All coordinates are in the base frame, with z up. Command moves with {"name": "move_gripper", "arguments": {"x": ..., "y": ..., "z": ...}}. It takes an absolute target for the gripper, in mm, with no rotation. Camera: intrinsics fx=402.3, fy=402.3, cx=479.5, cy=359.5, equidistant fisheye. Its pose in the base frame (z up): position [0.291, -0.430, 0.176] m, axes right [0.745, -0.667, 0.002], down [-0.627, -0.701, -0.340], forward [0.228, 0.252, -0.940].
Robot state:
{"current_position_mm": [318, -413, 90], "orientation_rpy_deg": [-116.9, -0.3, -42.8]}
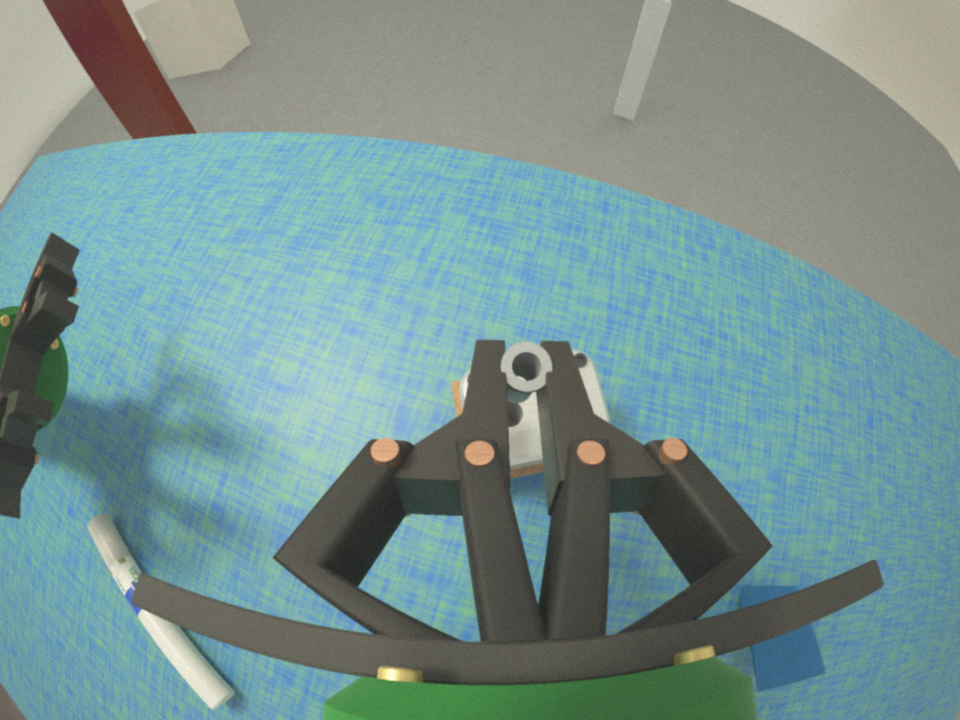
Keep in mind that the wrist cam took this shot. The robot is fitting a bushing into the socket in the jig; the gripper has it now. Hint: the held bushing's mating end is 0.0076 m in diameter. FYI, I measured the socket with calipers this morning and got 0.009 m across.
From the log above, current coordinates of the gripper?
[318, -413, 90]
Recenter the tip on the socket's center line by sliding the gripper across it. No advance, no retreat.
{"name": "move_gripper", "arguments": {"x": 318, "y": -413, "z": 90}}
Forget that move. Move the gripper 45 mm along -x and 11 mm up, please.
{"name": "move_gripper", "arguments": {"x": 273, "y": -413, "z": 101}}
